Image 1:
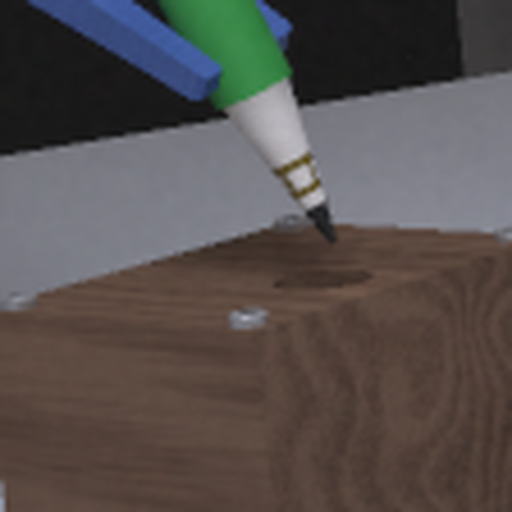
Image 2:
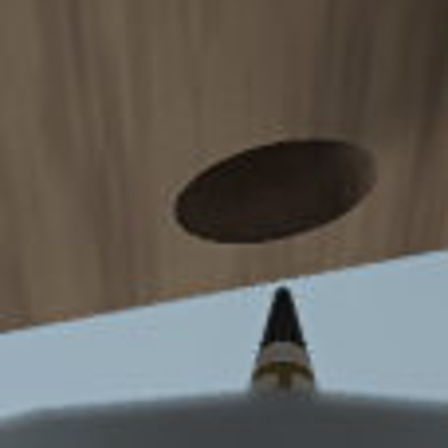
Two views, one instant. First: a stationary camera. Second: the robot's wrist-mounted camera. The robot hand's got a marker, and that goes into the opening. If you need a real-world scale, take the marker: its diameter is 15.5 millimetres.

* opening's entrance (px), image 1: (323, 279)
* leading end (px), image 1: (333, 242)
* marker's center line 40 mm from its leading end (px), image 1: (229, 44)
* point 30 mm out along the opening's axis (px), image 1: (304, 118)
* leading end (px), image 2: (282, 293)
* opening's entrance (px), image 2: (276, 193)
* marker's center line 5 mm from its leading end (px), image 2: (282, 336)
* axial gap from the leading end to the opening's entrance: 7.5 mm
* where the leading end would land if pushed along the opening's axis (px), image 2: (265, 218)
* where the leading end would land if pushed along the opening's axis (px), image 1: (338, 282)

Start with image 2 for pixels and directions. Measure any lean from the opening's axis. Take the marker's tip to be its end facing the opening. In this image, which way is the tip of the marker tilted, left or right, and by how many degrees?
Right, 10 degrees

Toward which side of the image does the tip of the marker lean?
Right

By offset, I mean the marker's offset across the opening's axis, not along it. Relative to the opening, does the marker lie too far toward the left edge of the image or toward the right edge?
It lies too far toward the left edge.

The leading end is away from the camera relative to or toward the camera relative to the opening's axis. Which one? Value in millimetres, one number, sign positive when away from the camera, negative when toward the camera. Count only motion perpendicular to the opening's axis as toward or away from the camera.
4.4

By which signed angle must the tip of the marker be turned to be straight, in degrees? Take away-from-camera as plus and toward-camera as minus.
-19°

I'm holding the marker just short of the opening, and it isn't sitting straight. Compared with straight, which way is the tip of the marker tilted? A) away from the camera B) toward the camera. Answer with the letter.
A

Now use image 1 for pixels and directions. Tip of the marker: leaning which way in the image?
Right

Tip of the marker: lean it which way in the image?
Left
